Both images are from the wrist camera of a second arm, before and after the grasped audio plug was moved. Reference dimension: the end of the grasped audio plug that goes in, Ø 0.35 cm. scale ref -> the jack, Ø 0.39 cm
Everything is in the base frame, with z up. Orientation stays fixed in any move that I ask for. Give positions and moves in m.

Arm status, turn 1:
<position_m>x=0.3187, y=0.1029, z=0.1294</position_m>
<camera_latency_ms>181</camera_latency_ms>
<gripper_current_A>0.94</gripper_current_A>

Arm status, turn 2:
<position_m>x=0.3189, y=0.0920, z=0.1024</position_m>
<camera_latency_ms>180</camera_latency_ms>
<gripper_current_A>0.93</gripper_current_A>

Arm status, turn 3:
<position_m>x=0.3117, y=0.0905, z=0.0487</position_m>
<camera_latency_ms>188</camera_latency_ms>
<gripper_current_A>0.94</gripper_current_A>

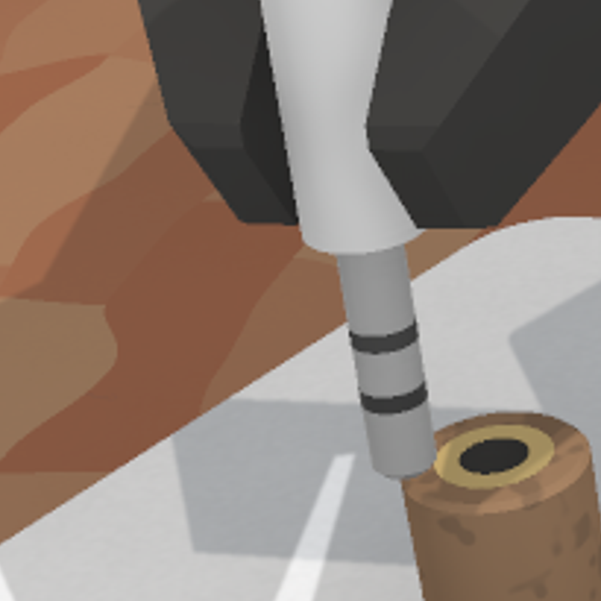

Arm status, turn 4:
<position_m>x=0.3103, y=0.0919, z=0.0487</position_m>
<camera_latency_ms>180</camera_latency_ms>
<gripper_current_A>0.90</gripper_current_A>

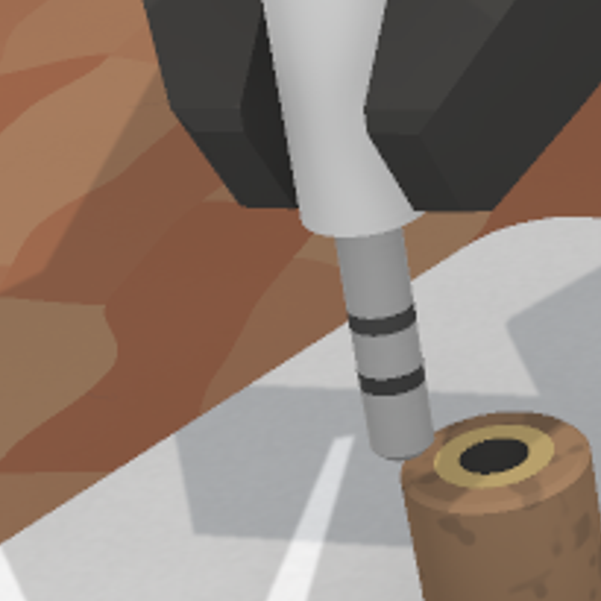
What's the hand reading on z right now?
0.0487

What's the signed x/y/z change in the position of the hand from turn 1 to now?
x=-0.0084, y=-0.0110, z=-0.0807

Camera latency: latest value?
180 ms

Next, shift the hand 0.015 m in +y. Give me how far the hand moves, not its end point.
x=0.0000, y=0.0150, z=0.0000
